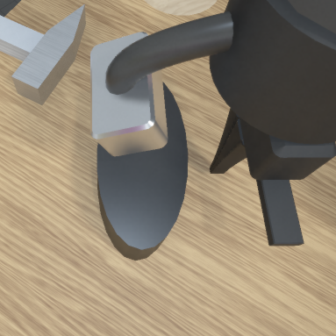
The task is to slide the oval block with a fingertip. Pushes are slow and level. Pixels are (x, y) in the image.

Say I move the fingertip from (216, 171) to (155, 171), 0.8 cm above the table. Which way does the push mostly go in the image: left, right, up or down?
left

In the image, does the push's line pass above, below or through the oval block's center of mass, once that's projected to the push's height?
Through it

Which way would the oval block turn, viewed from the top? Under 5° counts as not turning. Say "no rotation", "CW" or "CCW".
no rotation
